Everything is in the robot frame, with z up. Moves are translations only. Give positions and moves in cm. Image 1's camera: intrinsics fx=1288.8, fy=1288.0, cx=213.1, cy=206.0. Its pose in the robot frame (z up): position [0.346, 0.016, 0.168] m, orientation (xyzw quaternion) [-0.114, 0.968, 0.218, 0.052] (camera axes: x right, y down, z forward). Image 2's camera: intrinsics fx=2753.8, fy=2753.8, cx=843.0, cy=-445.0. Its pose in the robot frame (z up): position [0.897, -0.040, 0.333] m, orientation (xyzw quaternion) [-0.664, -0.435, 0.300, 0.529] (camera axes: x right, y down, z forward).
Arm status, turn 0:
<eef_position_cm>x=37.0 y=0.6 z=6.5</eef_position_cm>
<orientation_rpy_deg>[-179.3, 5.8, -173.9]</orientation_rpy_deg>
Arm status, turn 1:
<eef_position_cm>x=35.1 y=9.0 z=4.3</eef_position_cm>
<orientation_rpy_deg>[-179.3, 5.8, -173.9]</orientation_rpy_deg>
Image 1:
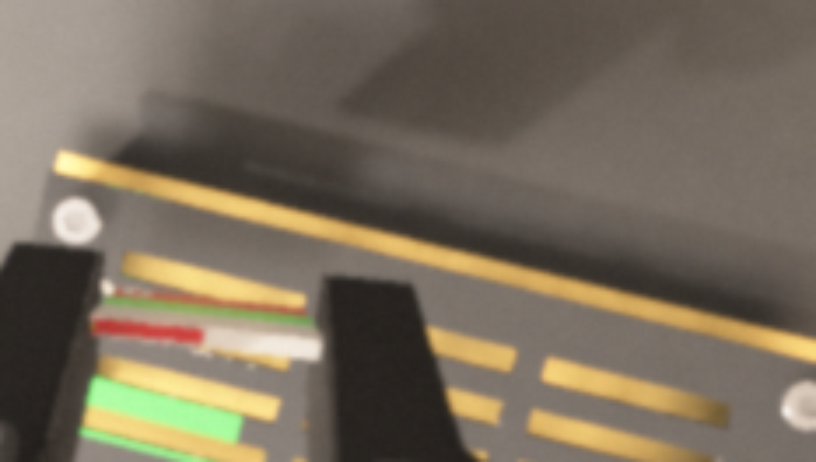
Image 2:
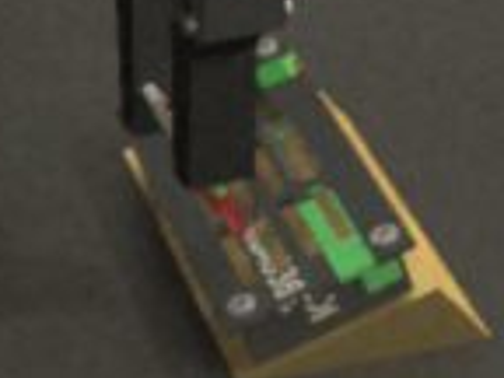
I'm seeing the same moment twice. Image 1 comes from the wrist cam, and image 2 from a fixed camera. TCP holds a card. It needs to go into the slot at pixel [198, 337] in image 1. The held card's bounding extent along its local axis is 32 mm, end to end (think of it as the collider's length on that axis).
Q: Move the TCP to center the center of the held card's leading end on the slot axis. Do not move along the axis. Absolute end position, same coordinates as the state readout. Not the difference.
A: x=35.2 y=9.6 z=4.5

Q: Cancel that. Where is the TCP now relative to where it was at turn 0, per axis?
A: x=-1.9 y=8.4 z=-2.2

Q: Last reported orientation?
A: [-179.3, 5.8, -173.9]

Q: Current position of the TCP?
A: x=35.1 y=9.0 z=4.3
